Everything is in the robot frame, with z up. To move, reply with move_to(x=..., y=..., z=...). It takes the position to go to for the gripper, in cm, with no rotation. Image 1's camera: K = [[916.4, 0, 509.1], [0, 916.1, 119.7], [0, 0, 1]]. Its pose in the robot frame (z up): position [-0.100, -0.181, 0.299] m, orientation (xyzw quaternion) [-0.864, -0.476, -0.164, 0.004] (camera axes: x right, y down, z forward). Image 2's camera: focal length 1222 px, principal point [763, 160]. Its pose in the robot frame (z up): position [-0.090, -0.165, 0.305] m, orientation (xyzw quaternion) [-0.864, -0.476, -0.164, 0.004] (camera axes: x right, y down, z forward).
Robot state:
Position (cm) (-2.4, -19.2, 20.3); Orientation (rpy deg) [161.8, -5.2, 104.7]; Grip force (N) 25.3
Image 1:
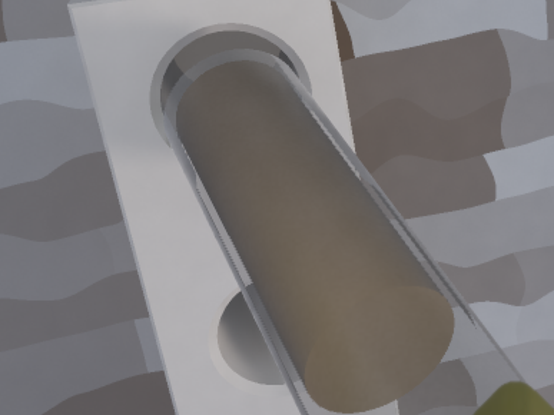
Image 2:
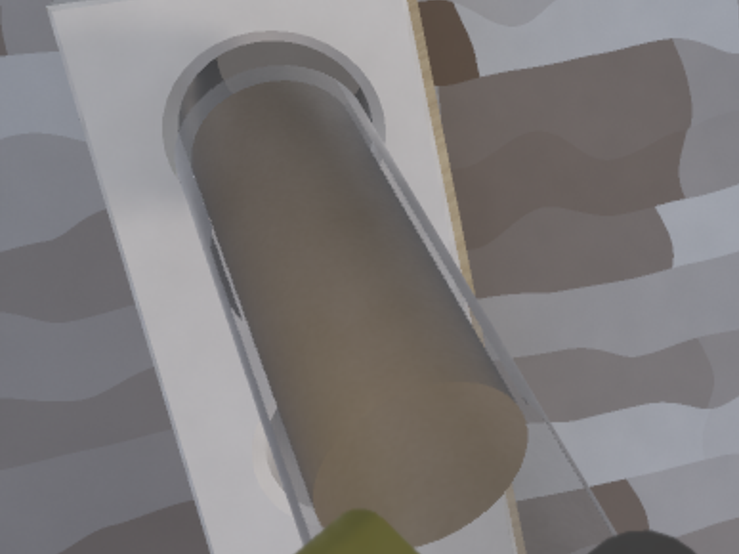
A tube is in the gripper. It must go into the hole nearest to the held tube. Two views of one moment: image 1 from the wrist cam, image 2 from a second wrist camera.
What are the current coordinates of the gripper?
(-2.4, -19.2, 20.3)
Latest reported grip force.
25.3 N
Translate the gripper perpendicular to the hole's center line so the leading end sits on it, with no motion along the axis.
move_to(x=-2.4, y=-19.2, z=20.3)
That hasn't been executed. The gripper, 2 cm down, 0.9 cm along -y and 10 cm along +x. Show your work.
Now at (-2.4, -19.2, 20.3)
Move by (10.0, -0.9, -2.0)
x: -2.4 + 10.0 = 7.6
y: -19.2 - 0.9 = -20.1
z: 20.3 - 2.0 = 18.3
So: move_to(x=7.6, y=-20.1, z=18.3)
